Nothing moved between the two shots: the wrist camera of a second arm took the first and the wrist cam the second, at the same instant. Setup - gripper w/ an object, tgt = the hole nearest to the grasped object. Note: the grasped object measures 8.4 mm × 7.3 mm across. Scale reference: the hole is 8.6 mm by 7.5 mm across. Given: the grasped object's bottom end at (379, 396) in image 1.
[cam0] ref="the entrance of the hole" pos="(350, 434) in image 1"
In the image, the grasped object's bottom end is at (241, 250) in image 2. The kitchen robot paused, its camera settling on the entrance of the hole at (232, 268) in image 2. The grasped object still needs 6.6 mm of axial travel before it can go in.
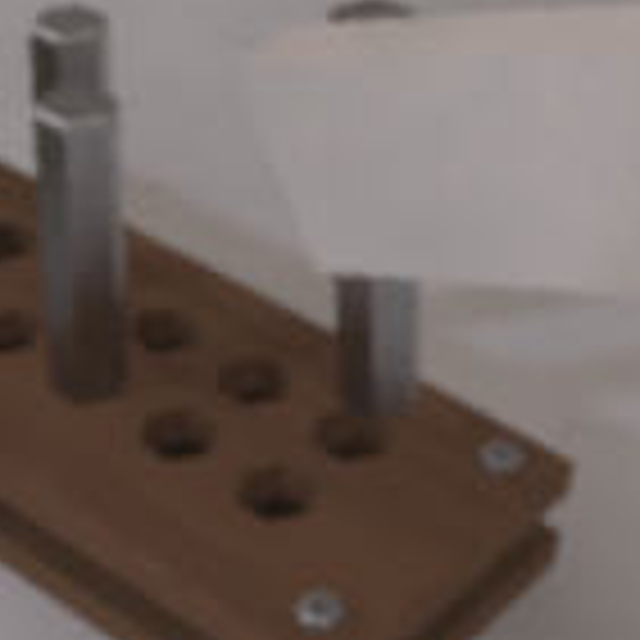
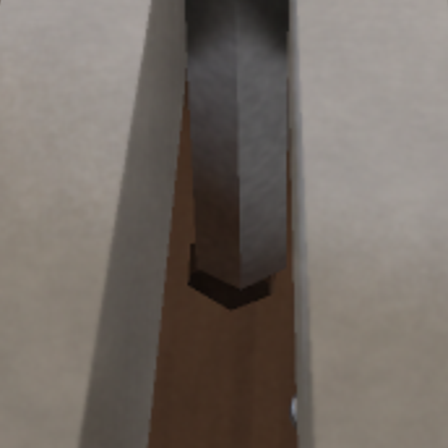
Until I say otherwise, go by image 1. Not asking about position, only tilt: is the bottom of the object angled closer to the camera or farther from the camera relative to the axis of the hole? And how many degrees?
6° farther

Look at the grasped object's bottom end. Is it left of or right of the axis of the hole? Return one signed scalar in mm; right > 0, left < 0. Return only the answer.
2

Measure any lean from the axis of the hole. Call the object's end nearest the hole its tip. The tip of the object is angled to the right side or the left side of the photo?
It is angled to the right side.

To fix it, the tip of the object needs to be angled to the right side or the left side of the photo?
It needs to be angled to the left side.

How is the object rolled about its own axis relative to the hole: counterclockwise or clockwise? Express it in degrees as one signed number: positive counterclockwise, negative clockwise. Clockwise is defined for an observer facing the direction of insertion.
1

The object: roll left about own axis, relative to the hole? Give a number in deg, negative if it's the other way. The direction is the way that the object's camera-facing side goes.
-1

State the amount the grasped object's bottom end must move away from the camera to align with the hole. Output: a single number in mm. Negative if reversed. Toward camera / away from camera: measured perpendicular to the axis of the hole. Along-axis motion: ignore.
2
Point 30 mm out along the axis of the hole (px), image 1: (369, 181)
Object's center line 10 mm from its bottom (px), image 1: (378, 320)
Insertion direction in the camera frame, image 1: [0.02, 0.71, 0.70]
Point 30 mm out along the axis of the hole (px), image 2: (278, 28)
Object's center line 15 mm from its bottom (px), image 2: (239, 131)
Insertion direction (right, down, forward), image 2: [-0.13, 0.72, 0.68]
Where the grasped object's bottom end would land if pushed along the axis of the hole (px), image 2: (232, 297)
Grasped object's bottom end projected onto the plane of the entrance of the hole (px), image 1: (374, 447)
